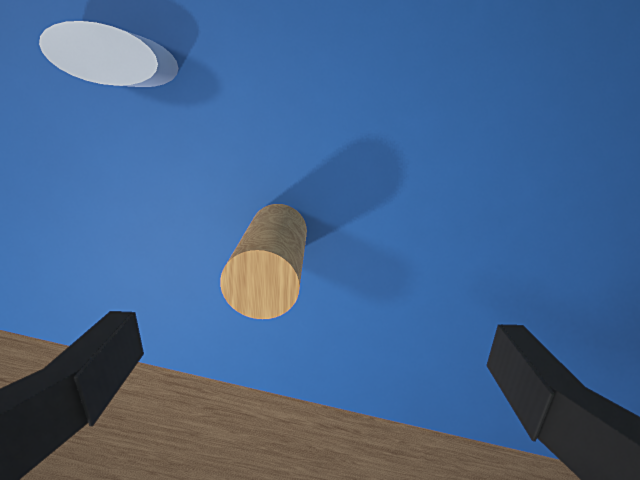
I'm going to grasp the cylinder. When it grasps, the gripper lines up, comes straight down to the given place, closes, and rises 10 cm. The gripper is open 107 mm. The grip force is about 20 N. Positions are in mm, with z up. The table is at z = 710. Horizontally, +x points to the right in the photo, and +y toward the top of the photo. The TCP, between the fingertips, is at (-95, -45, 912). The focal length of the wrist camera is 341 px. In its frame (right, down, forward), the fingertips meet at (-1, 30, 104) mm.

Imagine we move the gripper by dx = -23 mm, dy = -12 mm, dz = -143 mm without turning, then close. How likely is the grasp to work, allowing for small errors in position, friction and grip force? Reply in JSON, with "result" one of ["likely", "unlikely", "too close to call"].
{"result": "unlikely"}

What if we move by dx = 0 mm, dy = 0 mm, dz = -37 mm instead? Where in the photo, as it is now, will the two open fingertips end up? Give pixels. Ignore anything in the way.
(185, 275) and (450, 284)
